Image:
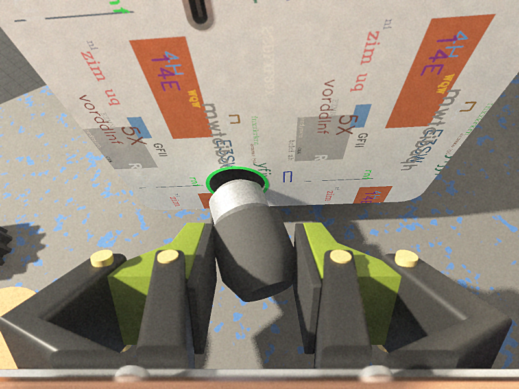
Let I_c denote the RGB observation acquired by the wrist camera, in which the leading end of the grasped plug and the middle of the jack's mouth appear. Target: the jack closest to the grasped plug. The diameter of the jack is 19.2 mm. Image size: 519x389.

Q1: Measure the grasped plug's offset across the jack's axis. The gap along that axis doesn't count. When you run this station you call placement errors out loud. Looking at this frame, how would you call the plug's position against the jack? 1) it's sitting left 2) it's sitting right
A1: 1
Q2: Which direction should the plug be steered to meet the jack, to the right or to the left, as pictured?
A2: It should be steered to the right.
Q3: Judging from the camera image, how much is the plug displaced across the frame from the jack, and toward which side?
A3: 1.1 mm toward the left
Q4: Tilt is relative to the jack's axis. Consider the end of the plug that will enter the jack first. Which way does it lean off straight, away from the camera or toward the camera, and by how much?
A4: Away from the camera, 2°
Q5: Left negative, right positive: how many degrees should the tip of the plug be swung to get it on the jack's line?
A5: 18°
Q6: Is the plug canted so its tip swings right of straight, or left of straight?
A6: Left
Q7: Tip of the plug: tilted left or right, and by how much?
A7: Left by 18°
